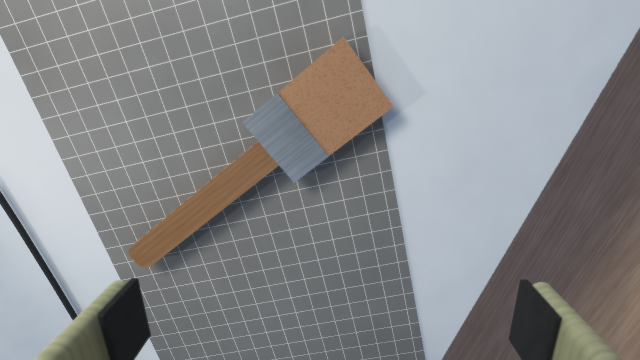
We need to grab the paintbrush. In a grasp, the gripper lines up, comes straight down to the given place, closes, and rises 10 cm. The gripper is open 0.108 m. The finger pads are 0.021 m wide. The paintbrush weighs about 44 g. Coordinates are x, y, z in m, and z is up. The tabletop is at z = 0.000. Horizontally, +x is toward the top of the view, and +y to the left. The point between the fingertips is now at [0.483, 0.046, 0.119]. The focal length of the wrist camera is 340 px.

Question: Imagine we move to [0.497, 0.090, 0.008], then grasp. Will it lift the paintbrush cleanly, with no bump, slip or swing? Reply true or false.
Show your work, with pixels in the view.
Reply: Open fingertips: [166, 161] and [346, 159]
Their height above the table: 0.008 m
Way in: clear.
The fingers overlap it by 0.005 m from their tips.
Width at the pads: 0.070 m
Once gripped, the pads press on it about 5° from head-on.
Weight: about 44 g
Center of mass: [265, 154], 0.009 m horizontally from the middle of where it's gripped
The pads can hold that.
Answer: true

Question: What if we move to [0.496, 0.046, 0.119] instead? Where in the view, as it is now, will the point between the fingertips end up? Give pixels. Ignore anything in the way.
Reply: [325, 269]

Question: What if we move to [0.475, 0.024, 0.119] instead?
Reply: [399, 332]

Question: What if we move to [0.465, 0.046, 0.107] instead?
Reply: [325, 328]

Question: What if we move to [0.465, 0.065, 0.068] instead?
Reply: [286, 264]

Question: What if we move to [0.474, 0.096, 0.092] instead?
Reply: [197, 276]

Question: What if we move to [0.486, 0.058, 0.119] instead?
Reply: [284, 298]

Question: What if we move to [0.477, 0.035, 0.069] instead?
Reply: [352, 244]
